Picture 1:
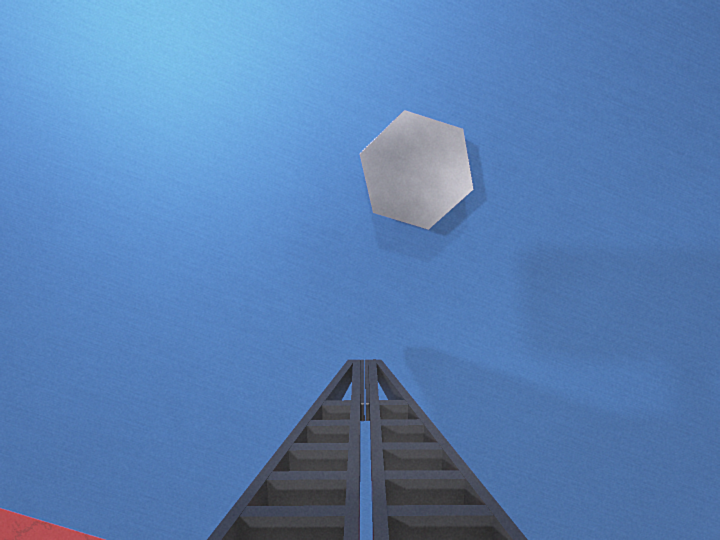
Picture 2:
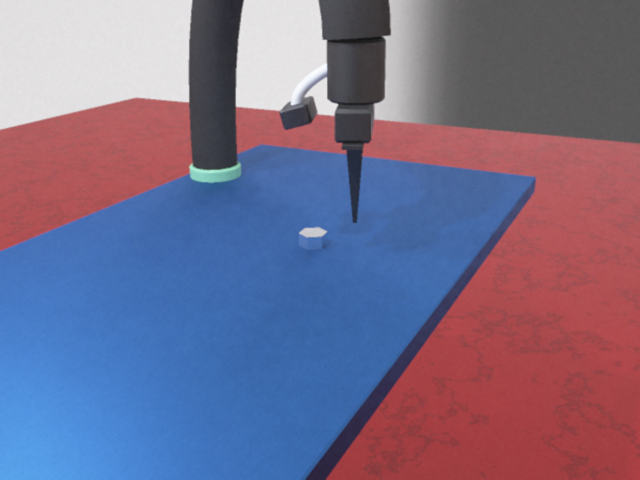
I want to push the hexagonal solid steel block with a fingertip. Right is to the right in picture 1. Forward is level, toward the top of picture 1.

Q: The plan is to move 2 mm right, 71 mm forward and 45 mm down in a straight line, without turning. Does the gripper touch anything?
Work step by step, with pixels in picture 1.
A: Path of the gripper's tip: [364, 367] to [370, 124]
Height above the table: 41 mm to -4 mm
After 47 mm, a finger hits the hexagonal solid steel block at [385, 215].
Answer: Yes.
